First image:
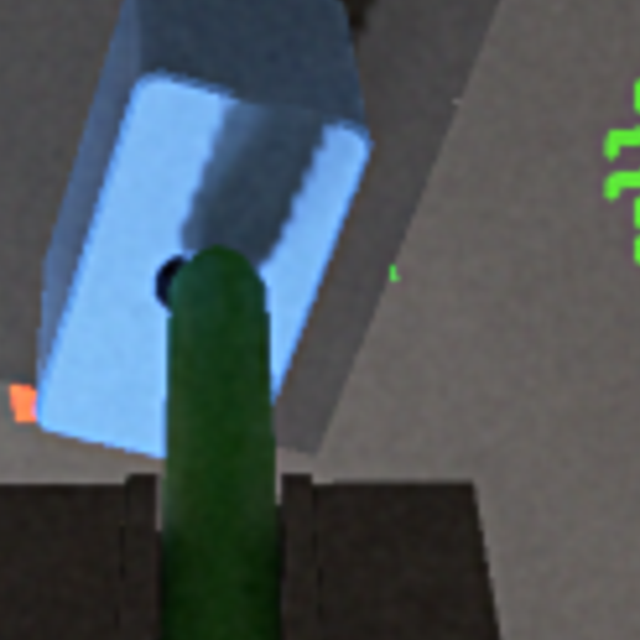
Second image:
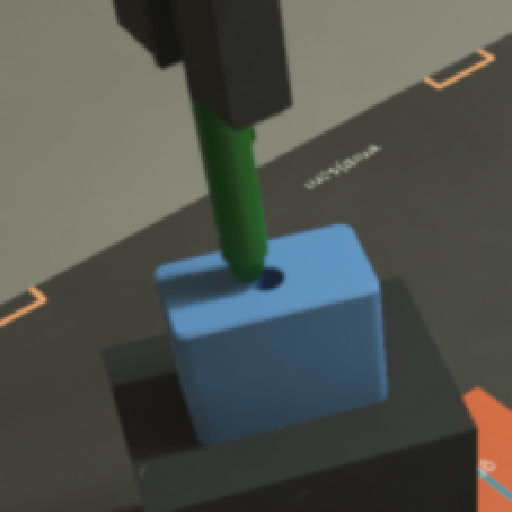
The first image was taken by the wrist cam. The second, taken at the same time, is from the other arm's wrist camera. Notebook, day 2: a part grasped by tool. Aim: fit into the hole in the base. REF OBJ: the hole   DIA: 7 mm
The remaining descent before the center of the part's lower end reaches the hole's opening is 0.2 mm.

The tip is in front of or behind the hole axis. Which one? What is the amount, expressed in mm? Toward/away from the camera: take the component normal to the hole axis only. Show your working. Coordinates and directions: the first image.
The first image: tip at [218, 265], hole at [193, 285]
The second image: tip at [249, 275], hole at [265, 278]
Let g be the gap along the axis, d the offset away from the first image's camera, and s the offset to the right in the first image
s ≈ 2.4 mm
In the first image it looks -1.8 mm out along the axis: 0.51 g + 0.86 d - 0.01 s = -1.8
In the second image it looks 0.9 mm out along the axis: 0.78 g + 0.29 d + 0.55 s = 0.9
Solving: g = 0.3 mm, d = -2.2 mm
Final answer: 2.2 mm in front
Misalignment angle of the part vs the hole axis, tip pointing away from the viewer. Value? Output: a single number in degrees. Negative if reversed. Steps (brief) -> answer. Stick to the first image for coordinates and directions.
Tip at [218, 265]
50 mm back along its center line: [220, 607]
If it were straight, that would be at [237, 613]
The difference has a component of 7.2 px toward the viewer
At about 10.67 px/mm, that's 7.2 / 10.67 = 0.7 mm
Its rear end leans asin(0.7 / 50) = 1° that way, so its tip points away from the viewer
Final answer: +1
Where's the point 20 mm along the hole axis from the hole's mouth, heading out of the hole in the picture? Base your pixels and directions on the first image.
[197, 407]
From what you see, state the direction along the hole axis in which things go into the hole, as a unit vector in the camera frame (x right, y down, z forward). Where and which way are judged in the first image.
[-0.05, -0.56, 0.82]
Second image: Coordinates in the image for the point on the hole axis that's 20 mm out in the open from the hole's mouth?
[250, 187]
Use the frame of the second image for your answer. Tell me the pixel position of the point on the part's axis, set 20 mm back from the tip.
[233, 186]
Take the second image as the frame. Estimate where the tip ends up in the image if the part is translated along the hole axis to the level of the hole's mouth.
[249, 276]
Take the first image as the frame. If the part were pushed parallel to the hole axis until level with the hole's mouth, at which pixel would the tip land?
[218, 264]
